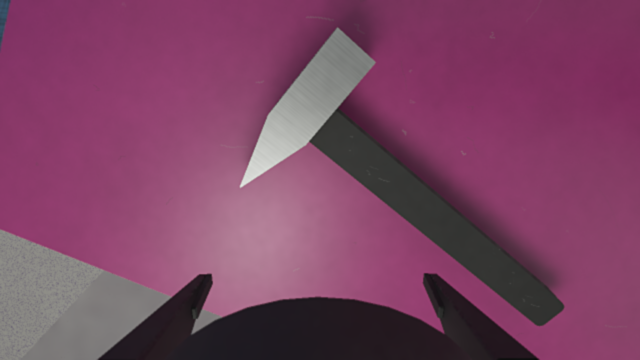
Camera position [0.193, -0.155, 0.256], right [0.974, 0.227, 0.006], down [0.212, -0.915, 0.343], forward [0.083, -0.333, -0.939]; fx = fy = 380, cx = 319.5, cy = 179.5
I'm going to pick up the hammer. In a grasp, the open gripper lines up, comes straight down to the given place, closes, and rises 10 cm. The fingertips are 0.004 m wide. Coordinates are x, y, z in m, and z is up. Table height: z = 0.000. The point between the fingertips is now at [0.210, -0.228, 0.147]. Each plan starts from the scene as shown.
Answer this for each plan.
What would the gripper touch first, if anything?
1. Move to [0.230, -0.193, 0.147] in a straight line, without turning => Nothing
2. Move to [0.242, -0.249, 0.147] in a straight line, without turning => Nothing
